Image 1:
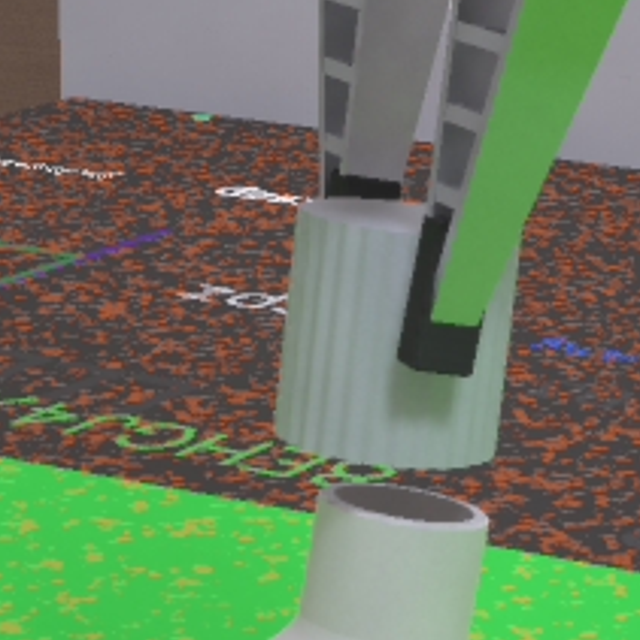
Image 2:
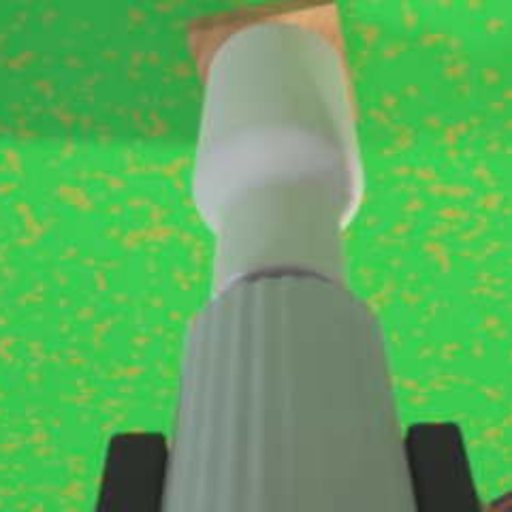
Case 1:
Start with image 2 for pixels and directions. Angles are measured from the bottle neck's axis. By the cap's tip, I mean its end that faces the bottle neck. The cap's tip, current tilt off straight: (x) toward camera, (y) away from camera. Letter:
y
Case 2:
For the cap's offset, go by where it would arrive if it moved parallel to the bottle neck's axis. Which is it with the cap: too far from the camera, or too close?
Too close to the camera, 4.3 mm.
